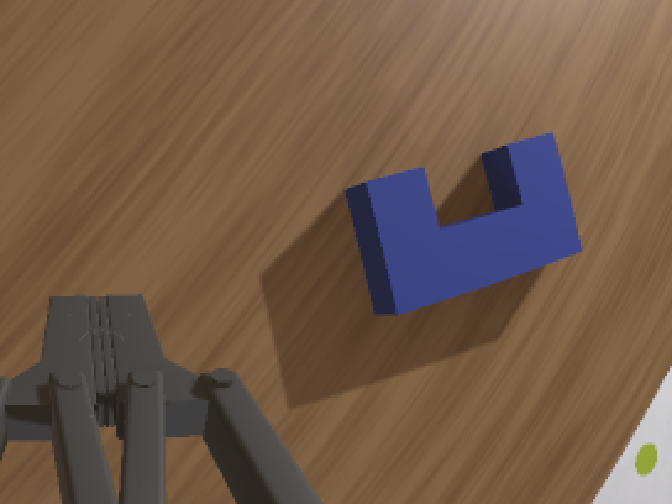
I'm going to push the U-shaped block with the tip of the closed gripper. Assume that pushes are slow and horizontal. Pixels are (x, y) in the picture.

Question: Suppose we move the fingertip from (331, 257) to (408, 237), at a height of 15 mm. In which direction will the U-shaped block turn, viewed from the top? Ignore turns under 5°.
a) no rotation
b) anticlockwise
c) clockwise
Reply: a
